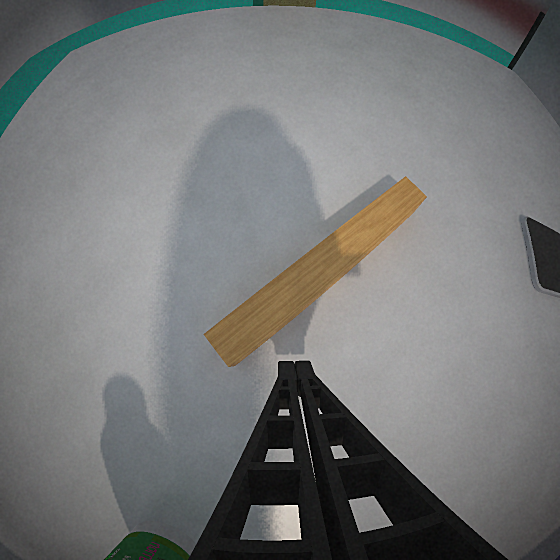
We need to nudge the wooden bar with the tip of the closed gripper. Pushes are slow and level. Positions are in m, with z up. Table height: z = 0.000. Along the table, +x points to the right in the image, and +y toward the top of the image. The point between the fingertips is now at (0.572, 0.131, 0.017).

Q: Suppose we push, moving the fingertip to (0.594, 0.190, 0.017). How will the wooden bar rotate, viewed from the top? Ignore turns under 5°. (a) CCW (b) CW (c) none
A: b

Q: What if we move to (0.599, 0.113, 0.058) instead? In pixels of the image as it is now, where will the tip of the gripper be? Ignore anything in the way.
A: (376, 417)

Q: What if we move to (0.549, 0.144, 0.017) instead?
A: (248, 343)
